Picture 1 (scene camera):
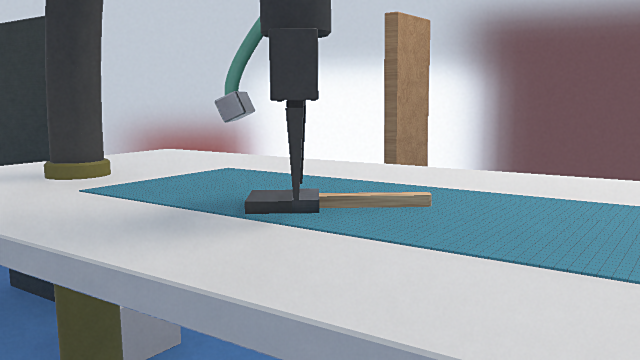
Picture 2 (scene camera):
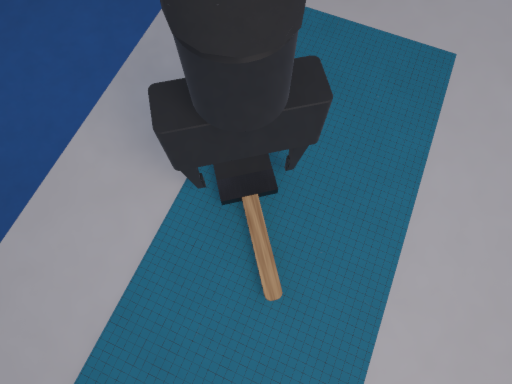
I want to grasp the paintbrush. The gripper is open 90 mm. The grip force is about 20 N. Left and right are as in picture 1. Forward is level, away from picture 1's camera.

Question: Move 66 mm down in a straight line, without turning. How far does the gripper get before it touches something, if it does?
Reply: About 16 mm
